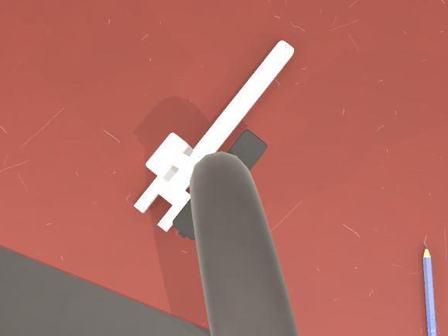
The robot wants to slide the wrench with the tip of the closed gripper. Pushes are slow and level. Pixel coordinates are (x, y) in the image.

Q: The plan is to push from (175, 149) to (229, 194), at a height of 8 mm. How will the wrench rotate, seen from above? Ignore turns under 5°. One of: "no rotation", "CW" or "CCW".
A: CCW
